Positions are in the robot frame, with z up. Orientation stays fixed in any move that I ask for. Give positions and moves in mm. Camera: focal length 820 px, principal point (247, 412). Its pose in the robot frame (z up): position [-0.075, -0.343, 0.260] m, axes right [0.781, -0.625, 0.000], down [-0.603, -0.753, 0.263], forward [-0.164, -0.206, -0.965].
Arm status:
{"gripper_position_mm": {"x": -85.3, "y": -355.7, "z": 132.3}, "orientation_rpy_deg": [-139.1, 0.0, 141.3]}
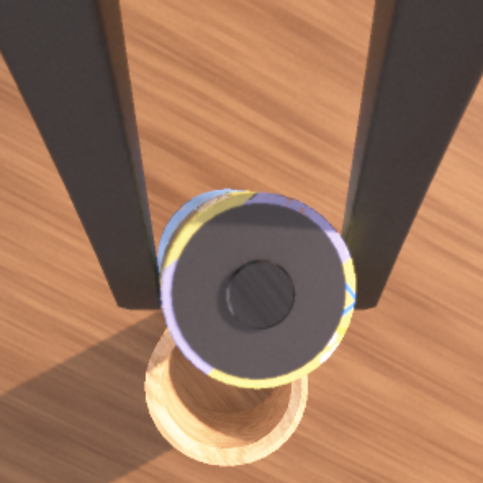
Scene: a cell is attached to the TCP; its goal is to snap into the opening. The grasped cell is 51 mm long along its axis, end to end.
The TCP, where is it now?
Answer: {"x": -85.3, "y": -355.7, "z": 132.3}
